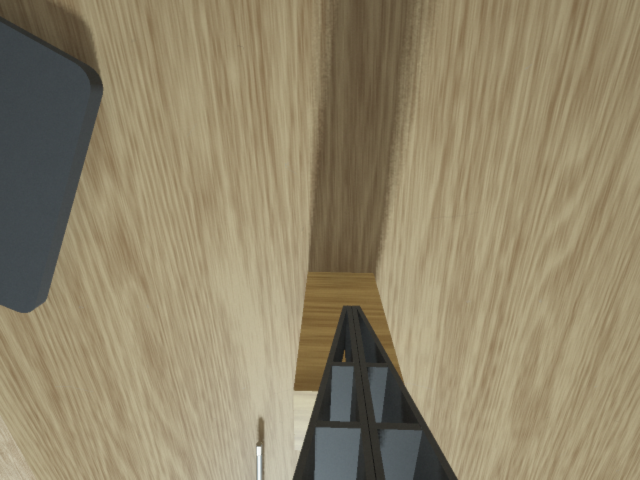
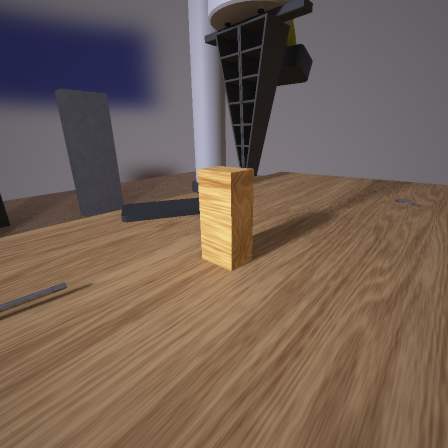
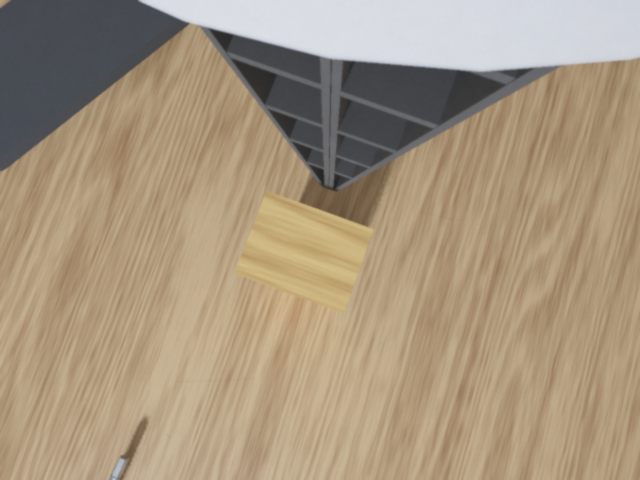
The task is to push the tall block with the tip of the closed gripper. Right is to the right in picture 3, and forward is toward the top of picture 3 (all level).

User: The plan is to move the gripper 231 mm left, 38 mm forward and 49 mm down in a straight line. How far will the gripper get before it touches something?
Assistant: All the way
